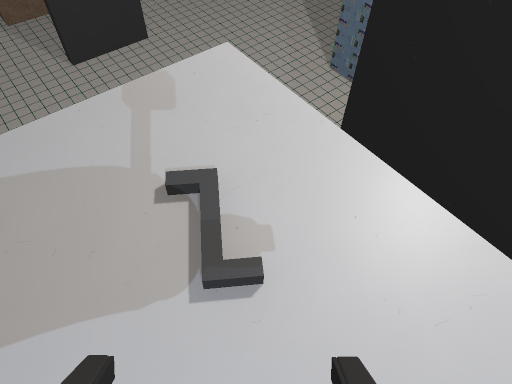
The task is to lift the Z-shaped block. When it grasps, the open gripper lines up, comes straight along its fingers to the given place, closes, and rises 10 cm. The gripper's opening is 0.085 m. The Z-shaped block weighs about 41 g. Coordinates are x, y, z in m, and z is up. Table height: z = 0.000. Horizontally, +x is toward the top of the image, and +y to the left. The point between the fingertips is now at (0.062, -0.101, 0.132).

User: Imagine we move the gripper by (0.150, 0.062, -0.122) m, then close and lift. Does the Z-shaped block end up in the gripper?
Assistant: No

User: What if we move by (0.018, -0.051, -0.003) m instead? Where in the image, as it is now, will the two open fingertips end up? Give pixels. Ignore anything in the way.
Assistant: (244, 325) and (442, 326)

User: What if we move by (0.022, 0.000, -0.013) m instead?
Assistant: (133, 322) and (320, 323)

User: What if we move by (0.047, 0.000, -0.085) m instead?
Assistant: (166, 322) and (300, 323)

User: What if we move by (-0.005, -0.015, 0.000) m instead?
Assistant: (150, 381) and (370, 382)
